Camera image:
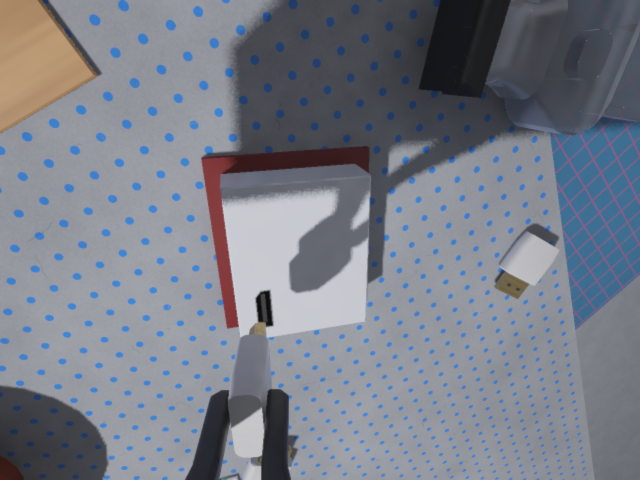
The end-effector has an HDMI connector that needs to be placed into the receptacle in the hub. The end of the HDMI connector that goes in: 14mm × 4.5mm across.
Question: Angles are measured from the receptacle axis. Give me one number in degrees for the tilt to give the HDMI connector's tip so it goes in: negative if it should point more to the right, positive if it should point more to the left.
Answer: +10°
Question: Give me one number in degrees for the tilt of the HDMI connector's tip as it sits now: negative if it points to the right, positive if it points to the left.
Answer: -10°
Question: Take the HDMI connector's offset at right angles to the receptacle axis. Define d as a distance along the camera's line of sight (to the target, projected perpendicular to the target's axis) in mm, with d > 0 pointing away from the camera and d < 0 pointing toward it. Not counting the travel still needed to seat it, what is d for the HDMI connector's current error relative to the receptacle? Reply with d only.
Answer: -4
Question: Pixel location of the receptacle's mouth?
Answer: (264, 309)
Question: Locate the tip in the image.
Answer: (259, 342)
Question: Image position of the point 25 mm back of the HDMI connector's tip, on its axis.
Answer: (249, 415)
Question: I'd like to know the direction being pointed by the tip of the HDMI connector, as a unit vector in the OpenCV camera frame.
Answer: [-0.06, -0.41, 0.91]
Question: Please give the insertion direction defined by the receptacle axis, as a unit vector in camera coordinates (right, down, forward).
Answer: [-0.23, -0.40, 0.89]
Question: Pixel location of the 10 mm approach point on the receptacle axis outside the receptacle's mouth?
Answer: (267, 327)
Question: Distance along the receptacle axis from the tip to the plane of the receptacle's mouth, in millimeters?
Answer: 21 mm
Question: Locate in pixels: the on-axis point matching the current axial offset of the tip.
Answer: (271, 350)
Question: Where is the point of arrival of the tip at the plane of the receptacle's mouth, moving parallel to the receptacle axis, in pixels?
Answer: (253, 302)
